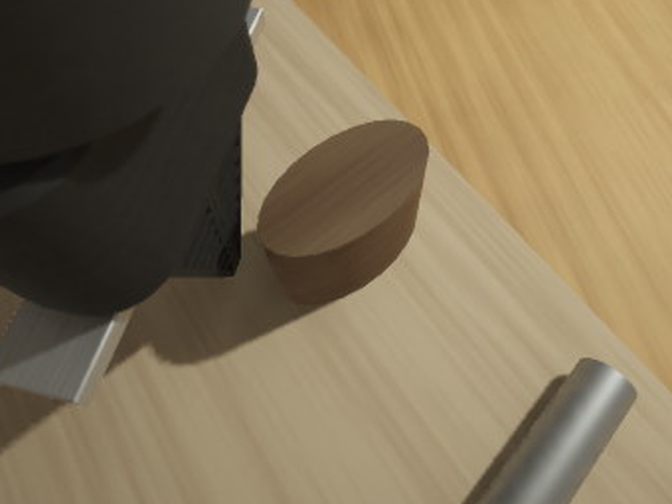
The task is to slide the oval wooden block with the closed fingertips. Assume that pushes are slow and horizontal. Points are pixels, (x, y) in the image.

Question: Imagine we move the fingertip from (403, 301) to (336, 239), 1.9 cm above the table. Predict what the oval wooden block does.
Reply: It slides, and turns clockwise by about 20° (seen from above).
